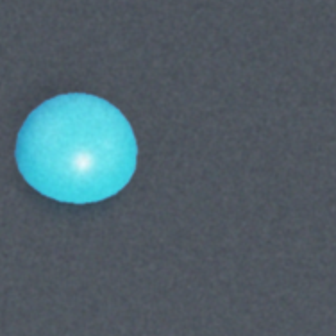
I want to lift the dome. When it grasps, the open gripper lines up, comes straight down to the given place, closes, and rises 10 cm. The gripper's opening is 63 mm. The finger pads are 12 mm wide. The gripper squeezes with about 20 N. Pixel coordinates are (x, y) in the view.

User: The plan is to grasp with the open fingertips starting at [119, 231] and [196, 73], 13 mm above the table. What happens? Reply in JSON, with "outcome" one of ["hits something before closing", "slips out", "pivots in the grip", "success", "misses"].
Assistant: {"outcome": "misses"}
